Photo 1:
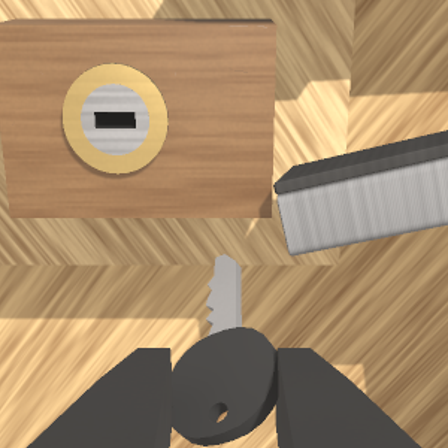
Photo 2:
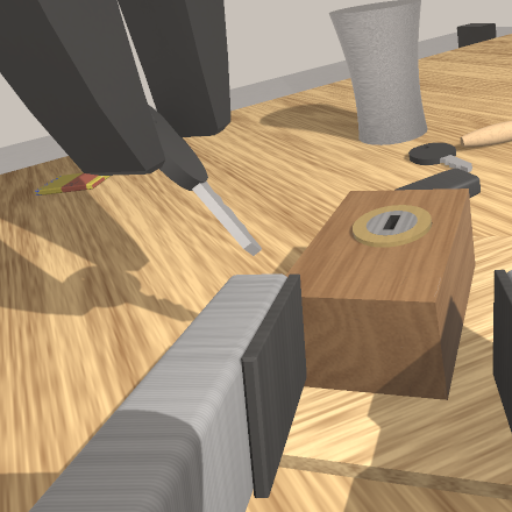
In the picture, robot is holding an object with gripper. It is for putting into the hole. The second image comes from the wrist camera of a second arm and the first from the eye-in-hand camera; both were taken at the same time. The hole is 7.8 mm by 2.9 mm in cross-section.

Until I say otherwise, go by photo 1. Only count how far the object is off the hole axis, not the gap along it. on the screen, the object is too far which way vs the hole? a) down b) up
a
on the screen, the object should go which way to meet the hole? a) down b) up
b
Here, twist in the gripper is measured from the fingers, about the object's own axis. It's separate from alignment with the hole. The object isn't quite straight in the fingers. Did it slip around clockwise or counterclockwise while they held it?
It slipped around counterclockwise, 30 degrees.
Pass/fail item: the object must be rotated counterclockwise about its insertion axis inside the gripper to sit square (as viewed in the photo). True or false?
False
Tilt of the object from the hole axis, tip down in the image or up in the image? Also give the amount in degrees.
Up, 30°
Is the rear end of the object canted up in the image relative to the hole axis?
No
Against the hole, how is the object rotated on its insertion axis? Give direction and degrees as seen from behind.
Anticlockwise 30°
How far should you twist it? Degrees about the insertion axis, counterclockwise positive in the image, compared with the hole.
-30
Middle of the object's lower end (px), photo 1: (222, 259)
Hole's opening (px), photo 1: (115, 120)
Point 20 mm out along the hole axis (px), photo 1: (101, 138)
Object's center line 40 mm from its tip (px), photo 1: (222, 428)
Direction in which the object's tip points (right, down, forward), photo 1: [0.00, -0.83, 0.55]
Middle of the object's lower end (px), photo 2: (257, 252)
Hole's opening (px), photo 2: (391, 222)
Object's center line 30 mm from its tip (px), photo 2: (168, 148)
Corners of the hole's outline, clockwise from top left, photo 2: (390, 215), (400, 215), (393, 230), (382, 230)
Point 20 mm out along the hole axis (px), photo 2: (380, 148)
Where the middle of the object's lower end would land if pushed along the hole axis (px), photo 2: (261, 264)
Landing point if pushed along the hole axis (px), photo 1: (222, 254)
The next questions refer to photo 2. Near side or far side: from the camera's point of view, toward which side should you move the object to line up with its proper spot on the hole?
Far side
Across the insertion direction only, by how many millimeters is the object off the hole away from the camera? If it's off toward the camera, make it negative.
-6.5 mm
